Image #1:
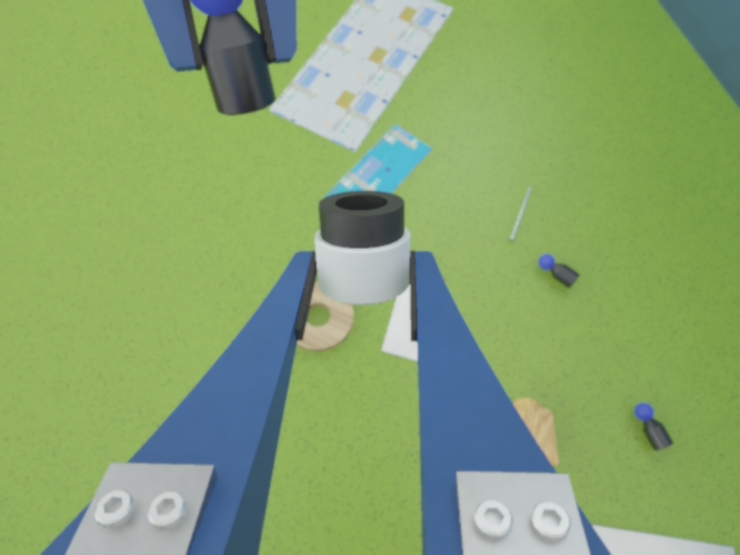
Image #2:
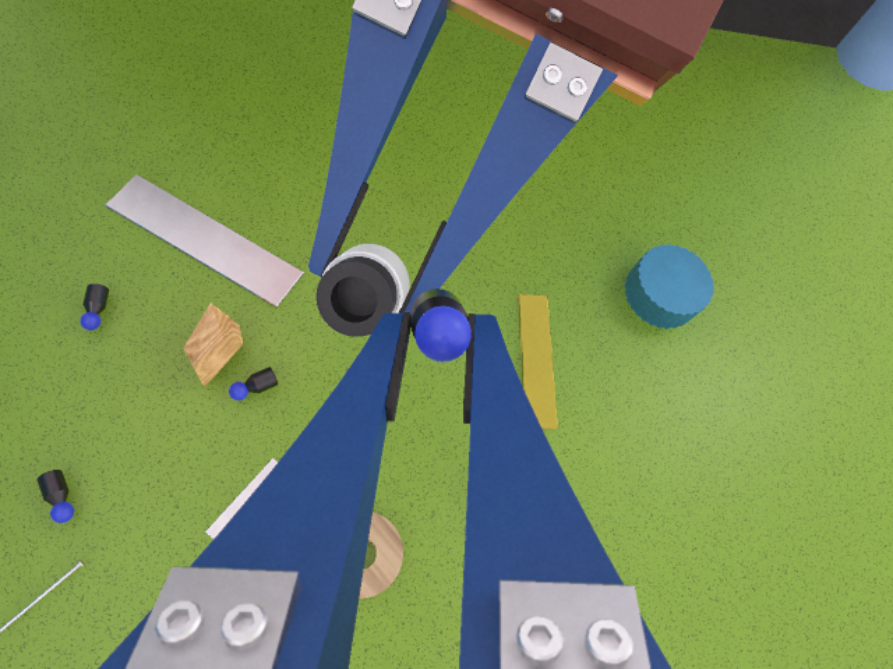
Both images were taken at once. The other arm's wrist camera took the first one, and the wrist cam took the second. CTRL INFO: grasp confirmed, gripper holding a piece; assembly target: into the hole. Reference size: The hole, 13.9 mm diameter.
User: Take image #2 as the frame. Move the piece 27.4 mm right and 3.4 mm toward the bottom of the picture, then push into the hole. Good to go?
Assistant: No. That move goes the wrong way. Tilt the piece's rear end 9.3° left and 5.4° toward the bottom of the picture, pivoting on its leading end. Shift the piece 27.4 mm left and 3.4 mm toward the bottom of the picture. Then push it straight in.
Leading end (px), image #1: x=247, y=106
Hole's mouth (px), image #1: x=361, y=202
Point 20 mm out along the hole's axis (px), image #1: x=359, y=124
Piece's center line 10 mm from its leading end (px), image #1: x=234, y=58
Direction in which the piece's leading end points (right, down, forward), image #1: [0.14, 0.82, 0.55]
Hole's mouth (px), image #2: x=354, y=299
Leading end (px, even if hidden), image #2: x=437, y=314
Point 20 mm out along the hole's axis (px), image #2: x=336, y=318
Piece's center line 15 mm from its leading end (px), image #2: x=440, y=326
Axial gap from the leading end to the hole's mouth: 26.7 mm
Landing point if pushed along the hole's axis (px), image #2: x=447, y=290
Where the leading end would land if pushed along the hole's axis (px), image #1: x=260, y=221
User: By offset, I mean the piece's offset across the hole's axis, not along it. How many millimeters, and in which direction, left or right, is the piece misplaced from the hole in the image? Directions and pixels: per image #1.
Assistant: 25.5 mm, left
